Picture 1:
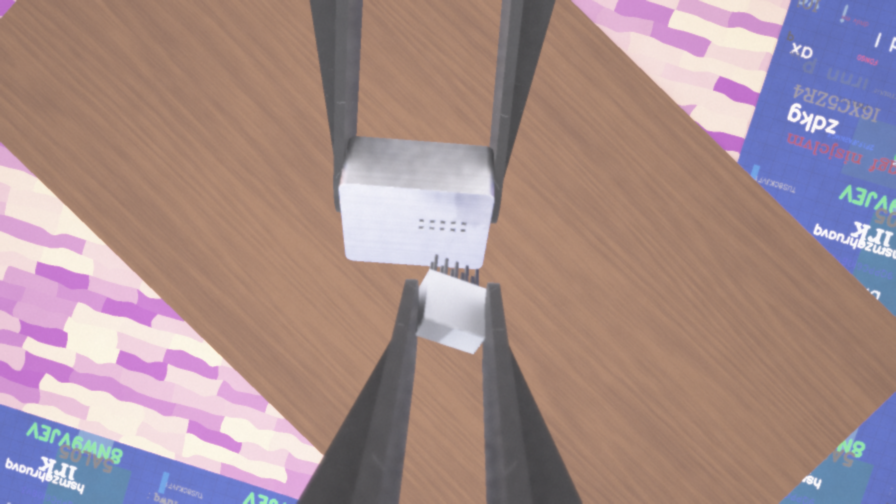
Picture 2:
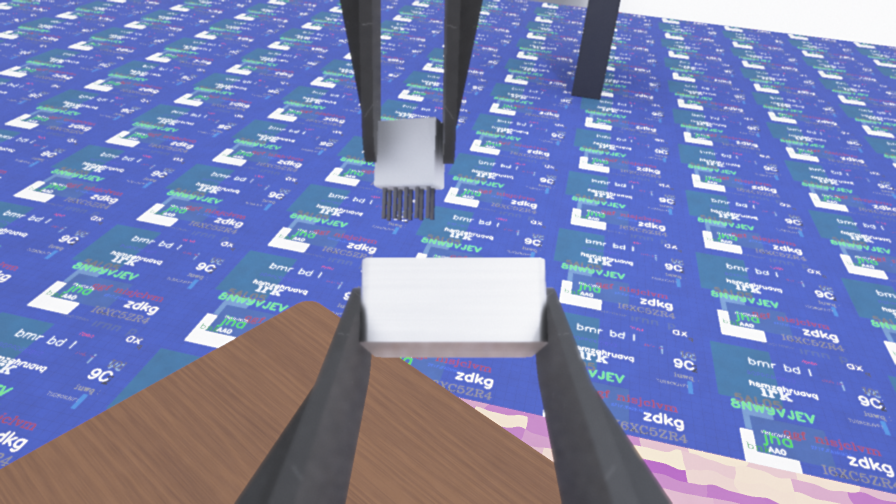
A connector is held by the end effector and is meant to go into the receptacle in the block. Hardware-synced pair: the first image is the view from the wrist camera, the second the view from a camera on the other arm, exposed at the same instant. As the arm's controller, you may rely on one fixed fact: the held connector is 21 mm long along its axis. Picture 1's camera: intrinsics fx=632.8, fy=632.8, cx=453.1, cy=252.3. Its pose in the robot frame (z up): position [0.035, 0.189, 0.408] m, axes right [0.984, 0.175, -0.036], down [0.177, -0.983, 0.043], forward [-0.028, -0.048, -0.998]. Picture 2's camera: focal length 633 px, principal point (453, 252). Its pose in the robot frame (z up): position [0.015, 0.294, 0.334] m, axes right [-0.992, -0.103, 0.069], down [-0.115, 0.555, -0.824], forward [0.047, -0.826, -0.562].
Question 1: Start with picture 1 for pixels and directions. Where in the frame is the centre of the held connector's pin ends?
(454, 266)

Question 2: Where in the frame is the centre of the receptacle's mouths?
(442, 226)

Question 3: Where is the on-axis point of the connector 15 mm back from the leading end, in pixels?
(451, 314)

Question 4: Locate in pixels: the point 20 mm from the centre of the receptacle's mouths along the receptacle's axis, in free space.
(438, 294)

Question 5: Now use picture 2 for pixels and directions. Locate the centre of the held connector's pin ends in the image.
(407, 219)

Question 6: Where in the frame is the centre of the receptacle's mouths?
(422, 272)

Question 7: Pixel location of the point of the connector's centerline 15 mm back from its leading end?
(410, 150)

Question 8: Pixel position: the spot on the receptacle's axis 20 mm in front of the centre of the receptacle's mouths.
(423, 182)

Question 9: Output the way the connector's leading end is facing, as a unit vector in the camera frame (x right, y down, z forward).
[-0.03, 1.00, -0.08]

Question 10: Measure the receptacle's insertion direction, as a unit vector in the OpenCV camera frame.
[0.00, 0.97, -0.26]

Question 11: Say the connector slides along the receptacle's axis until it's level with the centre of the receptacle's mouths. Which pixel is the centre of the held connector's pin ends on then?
(406, 272)

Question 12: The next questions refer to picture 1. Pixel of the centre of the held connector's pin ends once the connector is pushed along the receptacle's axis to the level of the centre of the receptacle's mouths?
(456, 227)

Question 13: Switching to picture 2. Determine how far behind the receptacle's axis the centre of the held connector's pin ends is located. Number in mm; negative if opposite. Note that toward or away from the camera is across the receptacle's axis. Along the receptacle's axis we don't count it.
+0.4

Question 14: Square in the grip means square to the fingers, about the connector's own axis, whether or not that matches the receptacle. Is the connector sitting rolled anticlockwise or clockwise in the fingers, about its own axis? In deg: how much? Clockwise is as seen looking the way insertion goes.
21.8 degrees clockwise

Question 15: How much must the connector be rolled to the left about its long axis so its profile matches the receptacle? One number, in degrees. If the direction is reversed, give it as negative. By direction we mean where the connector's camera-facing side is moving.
-19.1

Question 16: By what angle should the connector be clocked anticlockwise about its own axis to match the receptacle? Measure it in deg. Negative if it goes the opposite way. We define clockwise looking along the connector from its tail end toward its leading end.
+19.1

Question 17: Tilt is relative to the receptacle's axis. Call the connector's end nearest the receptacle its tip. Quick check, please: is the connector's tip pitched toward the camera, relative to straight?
No

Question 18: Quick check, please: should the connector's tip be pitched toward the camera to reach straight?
Yes

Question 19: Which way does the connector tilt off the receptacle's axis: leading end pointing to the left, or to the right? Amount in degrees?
1.1 degrees left

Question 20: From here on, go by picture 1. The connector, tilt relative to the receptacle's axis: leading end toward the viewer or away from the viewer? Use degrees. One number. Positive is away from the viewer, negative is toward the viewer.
+10.4
